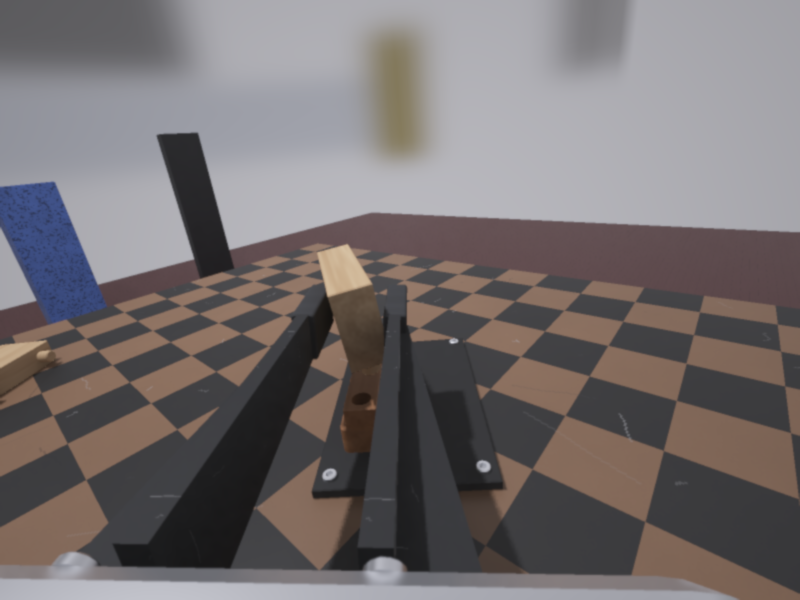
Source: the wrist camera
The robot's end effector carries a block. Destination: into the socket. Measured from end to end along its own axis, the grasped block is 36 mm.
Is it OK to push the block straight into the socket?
Not yet. Swing the block's top 6.7° right, pivoting on its leading end. Turn it 16.0° clockwise, as seen from its top. Then slide it straight in.
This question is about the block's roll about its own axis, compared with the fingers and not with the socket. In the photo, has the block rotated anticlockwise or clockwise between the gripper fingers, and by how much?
It has rotated 16.3° anticlockwise between the fingers.
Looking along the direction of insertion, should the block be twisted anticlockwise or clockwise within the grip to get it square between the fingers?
clockwise
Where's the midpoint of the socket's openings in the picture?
(366, 369)
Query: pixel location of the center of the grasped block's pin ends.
(362, 345)
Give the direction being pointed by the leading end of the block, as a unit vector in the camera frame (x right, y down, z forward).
[0.20, 0.89, 0.40]
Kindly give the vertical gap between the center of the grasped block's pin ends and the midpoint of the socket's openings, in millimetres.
11.7
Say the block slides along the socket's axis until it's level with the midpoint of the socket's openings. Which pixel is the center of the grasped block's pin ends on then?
(366, 369)
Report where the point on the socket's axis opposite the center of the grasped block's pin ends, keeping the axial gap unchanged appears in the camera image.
(363, 346)
